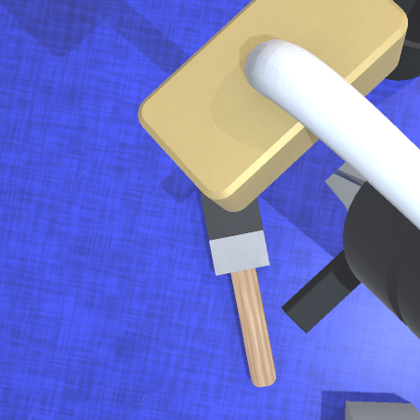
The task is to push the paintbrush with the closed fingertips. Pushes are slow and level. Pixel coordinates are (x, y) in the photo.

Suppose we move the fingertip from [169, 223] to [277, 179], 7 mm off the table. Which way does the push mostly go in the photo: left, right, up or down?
right

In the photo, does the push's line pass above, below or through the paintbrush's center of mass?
Above it

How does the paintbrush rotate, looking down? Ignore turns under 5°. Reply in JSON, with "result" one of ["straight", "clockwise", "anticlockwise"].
{"result": "clockwise"}
